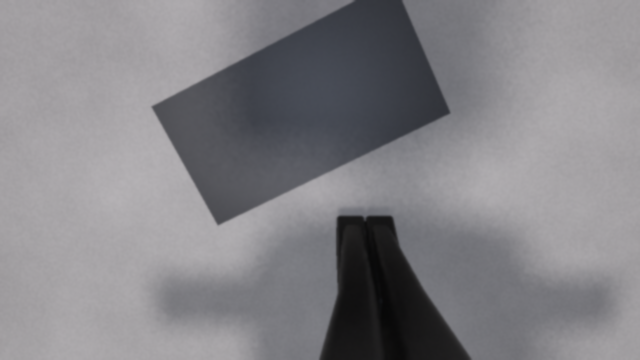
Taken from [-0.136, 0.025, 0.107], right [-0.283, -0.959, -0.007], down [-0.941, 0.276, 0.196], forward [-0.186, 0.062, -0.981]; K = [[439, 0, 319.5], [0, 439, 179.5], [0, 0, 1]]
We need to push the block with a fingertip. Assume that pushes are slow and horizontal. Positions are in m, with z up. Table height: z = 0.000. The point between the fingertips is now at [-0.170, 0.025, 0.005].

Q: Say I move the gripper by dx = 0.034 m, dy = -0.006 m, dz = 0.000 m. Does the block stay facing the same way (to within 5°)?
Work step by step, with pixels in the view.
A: The push goes from [363, 231] to [349, 87].
In the view, it goes mostly up.
The center of mass is at [302, 108].
The push's line passes right of the center of mass.
Pushing up, right of the center of mass, turns it counterclockwise.
Answer: No.

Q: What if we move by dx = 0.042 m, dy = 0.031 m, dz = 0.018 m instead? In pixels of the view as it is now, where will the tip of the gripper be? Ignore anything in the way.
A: [155, 100]

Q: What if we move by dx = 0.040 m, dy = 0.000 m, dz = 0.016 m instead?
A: [315, 63]

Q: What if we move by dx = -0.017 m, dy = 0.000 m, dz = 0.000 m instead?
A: [382, 292]
